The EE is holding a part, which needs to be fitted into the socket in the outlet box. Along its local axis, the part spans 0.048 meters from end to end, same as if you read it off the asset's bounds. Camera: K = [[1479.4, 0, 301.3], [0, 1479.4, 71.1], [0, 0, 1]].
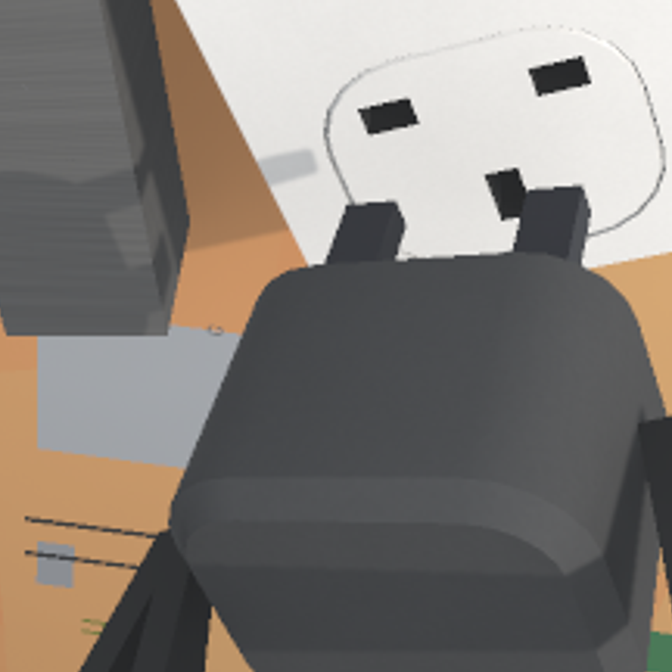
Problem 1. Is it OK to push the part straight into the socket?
Not yet. Tilt the part's back end 12° right, pivoting on its tip. Shift the part 1.1 mm right and 0.7 mm closer to the camera. Then guide it straight in.

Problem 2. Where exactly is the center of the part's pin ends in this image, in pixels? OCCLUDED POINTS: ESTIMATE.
(488, 266)

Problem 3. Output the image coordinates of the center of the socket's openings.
(493, 152)

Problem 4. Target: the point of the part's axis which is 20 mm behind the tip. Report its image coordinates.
(455, 395)

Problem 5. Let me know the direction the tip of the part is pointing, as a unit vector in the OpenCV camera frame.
[0.28, -0.60, 0.75]

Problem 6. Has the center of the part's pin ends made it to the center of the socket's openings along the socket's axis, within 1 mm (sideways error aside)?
No

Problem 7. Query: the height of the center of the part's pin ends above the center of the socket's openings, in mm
19.6

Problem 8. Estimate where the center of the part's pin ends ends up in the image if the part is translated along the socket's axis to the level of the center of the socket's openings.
(485, 157)

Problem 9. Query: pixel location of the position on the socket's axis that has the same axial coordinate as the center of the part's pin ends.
(498, 261)
